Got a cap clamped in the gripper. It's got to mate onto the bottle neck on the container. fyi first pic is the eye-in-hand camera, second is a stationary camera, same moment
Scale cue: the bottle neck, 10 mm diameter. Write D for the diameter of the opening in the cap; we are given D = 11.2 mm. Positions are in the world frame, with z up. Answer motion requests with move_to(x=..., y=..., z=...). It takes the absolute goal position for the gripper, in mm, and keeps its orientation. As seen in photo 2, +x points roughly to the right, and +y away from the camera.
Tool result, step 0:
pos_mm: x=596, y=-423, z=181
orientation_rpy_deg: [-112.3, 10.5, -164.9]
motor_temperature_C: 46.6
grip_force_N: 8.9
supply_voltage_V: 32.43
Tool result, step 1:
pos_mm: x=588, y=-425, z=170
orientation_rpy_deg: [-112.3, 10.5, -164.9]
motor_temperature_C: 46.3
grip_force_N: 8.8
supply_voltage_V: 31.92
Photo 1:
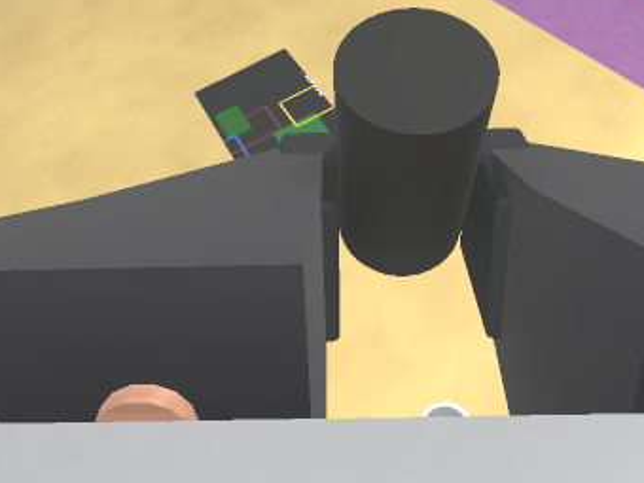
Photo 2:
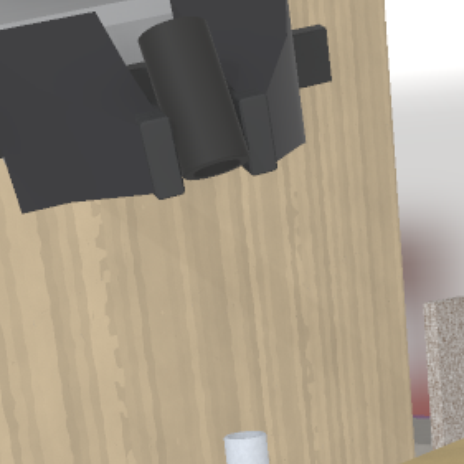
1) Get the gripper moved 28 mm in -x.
move_to(x=560, y=-425, z=170)
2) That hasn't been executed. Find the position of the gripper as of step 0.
x=596, y=-423, z=181
